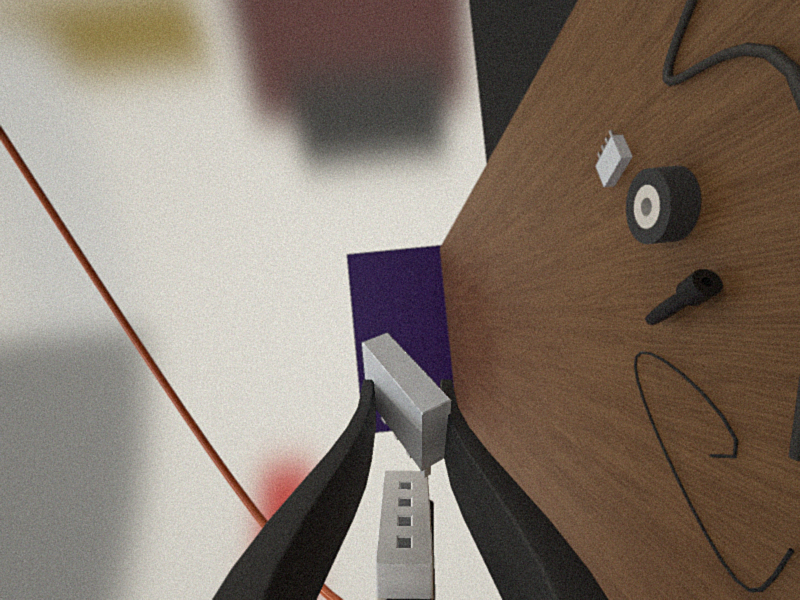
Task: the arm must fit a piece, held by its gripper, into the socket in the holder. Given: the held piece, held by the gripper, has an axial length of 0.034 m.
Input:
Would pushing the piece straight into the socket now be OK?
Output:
No. Tilt the piece's rear end 20° away from the camera, pivoting on its leading end. Twist it 32° clockwise, as seen from its rear end. Shift the piece 11 mm towards the camera. Then guide it straight in.
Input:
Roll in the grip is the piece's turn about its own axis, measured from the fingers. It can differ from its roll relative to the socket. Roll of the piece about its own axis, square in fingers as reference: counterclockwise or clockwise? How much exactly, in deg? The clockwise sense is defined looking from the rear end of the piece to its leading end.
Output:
32° counterclockwise
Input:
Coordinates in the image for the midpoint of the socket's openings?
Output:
(405, 510)
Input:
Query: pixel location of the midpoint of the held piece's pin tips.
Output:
(404, 445)
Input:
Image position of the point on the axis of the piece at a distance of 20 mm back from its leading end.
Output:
(403, 402)
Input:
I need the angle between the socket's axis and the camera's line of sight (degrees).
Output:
49
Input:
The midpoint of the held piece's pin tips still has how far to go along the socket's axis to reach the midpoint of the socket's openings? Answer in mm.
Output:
16 mm
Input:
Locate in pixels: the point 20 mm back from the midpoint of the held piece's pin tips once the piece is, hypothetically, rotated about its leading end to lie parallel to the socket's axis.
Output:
(404, 388)
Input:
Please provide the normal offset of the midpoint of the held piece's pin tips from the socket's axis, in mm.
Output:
11
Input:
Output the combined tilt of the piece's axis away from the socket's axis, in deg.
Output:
20
